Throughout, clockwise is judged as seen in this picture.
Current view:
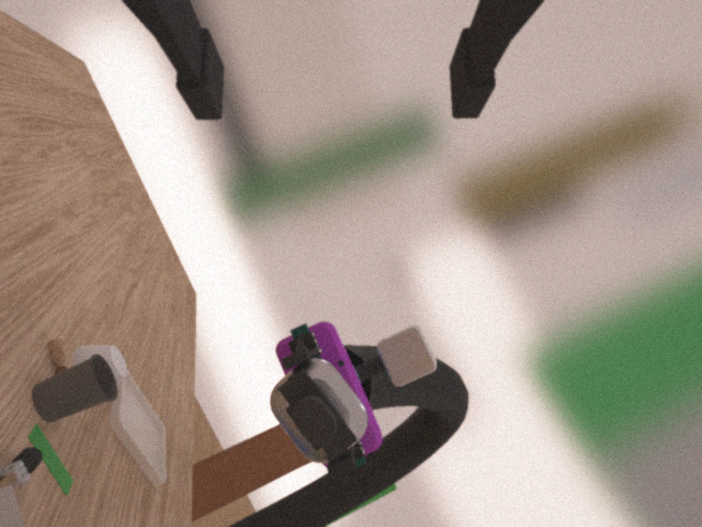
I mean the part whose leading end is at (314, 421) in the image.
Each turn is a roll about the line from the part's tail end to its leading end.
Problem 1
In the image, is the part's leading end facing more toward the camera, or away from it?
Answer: Toward
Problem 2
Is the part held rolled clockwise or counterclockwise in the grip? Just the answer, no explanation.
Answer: Counterclockwise
